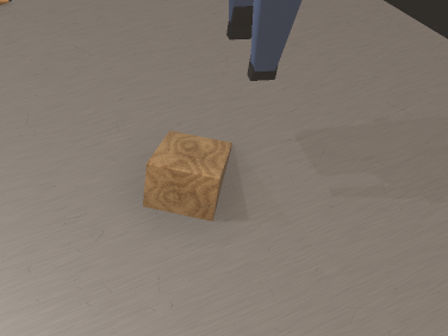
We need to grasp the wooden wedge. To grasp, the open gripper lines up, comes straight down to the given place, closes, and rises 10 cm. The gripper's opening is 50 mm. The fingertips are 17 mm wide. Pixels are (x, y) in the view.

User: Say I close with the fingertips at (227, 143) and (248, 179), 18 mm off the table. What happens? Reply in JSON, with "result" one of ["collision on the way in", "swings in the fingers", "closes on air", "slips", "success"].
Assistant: {"result": "slips"}
